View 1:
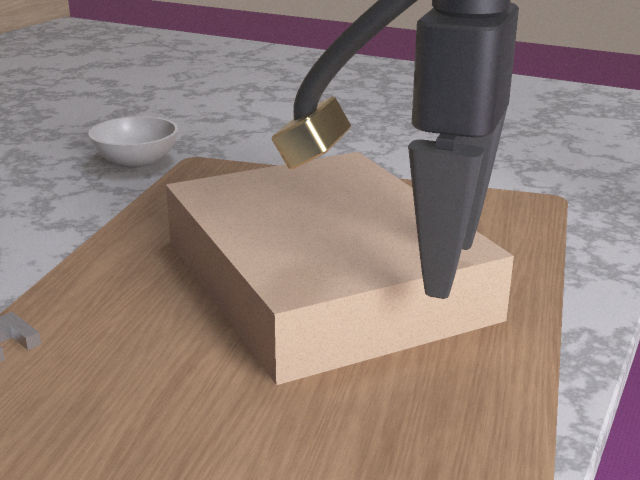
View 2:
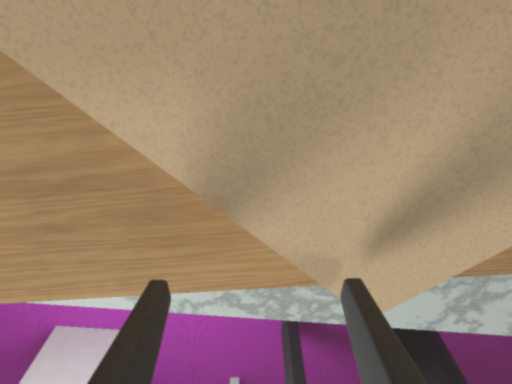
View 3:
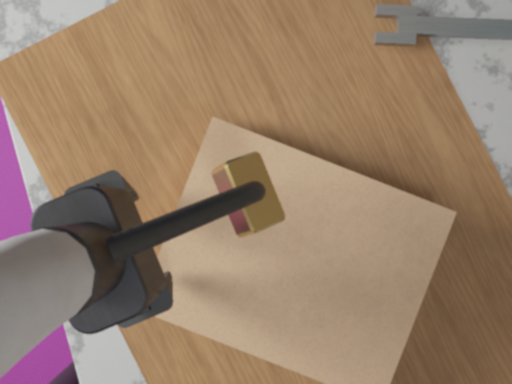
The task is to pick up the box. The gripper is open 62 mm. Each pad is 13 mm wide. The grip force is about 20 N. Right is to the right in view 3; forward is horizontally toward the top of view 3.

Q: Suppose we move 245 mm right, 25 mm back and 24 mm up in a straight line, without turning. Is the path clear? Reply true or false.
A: true
